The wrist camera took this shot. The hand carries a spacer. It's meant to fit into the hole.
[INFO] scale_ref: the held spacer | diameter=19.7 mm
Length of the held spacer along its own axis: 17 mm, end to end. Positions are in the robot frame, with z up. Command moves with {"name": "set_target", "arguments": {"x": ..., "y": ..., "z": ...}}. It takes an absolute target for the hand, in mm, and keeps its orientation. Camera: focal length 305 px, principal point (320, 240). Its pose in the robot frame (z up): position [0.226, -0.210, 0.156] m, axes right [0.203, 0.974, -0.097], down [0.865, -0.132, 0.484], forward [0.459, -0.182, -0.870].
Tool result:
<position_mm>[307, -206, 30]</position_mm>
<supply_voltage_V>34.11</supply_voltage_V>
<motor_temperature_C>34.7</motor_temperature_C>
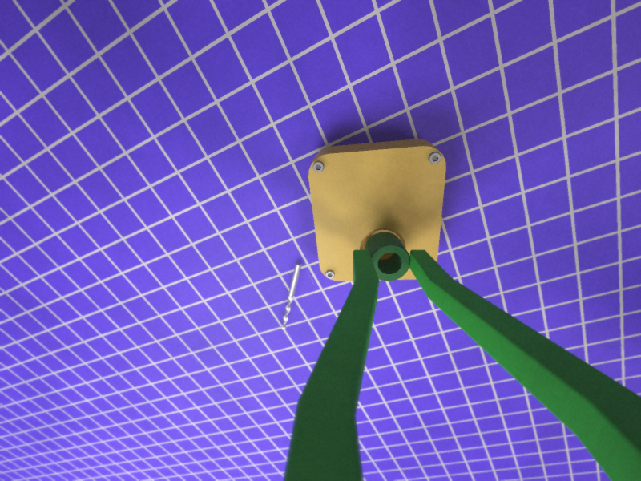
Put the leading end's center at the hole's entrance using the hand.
{"name": "set_target", "arguments": {"x": 308, "y": -206, "z": 27}}
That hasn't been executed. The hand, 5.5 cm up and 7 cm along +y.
{"name": "set_target", "arguments": {"x": 307, "y": -136, "z": 85}}
